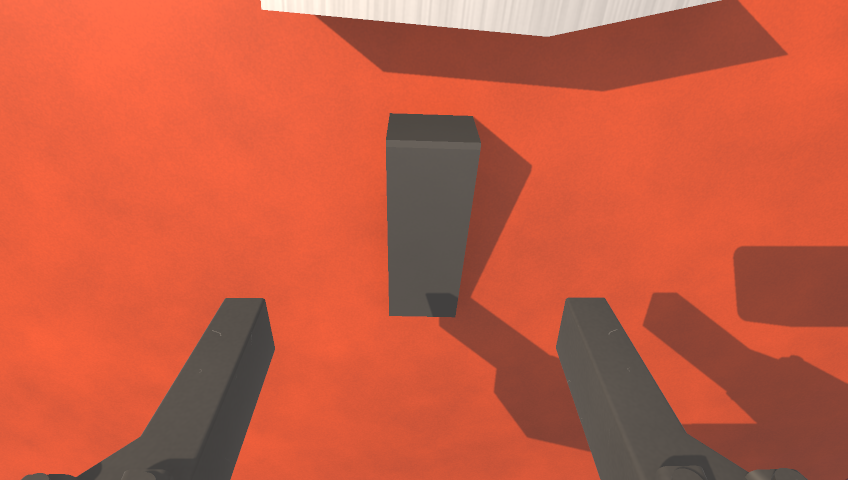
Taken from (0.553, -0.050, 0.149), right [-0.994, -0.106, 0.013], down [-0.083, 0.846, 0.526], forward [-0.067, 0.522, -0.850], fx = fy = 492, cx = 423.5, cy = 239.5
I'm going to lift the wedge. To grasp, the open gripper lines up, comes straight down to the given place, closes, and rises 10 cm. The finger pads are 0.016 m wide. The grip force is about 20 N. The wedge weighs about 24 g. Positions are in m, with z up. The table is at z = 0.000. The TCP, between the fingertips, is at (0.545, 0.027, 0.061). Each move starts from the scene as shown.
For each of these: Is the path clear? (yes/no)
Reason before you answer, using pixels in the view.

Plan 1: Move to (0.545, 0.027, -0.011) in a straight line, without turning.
Path of the gripper's tip: (416, 324) to (416, 190)
Height above the table: 0.061 m to -0.011 m
After 0.061 m, a finger hits the table at (518, 184).
Answer: no

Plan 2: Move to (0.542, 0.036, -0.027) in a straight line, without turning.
Path of the gripper's tip: (416, 324) to (423, 192)
Height above the table: 0.061 m to -0.027 m
After 0.061 m, a finger hits the table at (522, 201).
Answer: no
